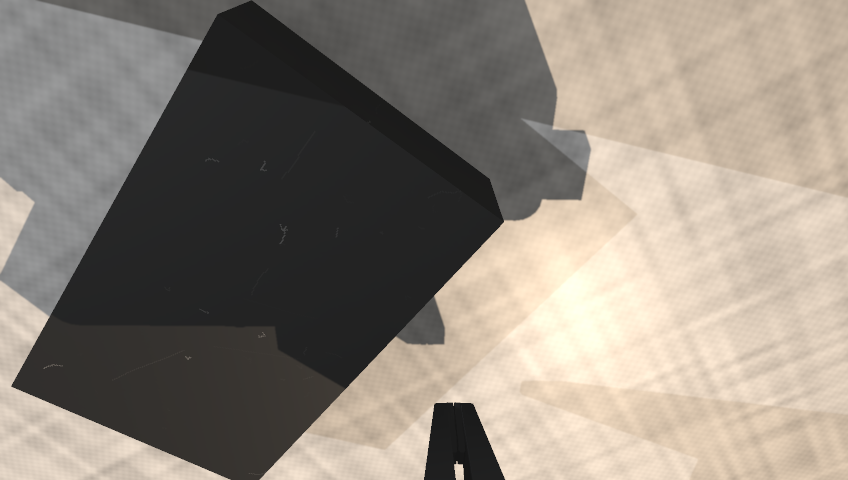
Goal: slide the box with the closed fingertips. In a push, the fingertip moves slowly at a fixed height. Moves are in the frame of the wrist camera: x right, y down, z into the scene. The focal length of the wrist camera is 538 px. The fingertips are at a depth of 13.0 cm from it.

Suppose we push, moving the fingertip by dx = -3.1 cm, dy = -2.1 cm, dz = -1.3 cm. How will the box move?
It slides along with almost no turn.

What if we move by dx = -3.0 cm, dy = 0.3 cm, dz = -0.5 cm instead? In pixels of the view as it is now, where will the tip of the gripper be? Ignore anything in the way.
[324, 427]
